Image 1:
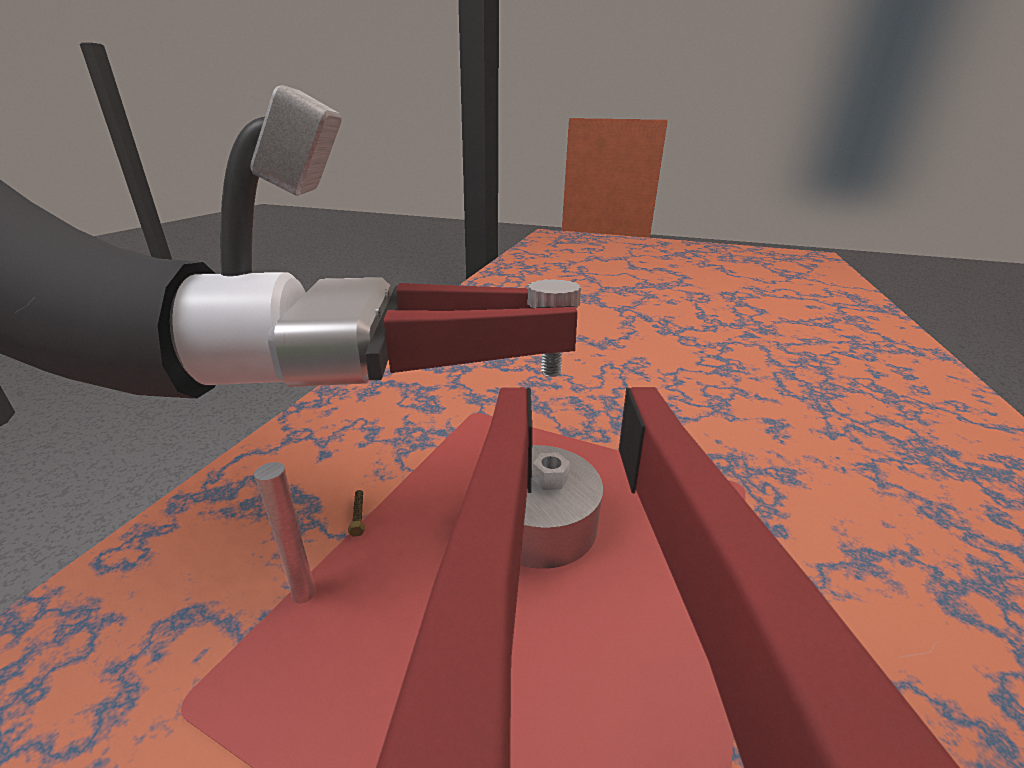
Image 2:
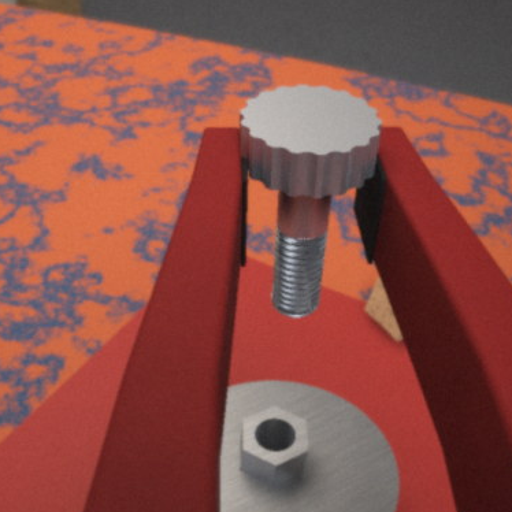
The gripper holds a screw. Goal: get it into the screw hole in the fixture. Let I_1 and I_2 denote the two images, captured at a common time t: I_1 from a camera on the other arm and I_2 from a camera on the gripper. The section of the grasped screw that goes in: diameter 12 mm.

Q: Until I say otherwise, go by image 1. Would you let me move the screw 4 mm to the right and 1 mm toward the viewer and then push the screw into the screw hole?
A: Not yet. Swing the screw's back end 2° toward the viewer, pivoting on its bottom. Then make that move, and push it straight in.
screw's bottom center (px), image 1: [550, 373]
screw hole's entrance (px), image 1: [551, 462]
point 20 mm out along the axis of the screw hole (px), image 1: [553, 437]
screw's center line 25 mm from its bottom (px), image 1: [552, 333]
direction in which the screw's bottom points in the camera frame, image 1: [0.00, 0.90, 0.44]
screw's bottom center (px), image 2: [295, 301]
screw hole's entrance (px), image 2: [275, 434]
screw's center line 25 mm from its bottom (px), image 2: [302, 223]
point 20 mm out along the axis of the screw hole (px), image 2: [281, 398]
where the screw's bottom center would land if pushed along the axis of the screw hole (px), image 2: [271, 444]
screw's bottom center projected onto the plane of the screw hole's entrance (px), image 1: [545, 461]
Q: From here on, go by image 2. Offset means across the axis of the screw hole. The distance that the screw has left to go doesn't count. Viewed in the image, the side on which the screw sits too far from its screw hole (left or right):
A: Left
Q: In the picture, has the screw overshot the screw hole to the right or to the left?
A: It has overshot to the left.
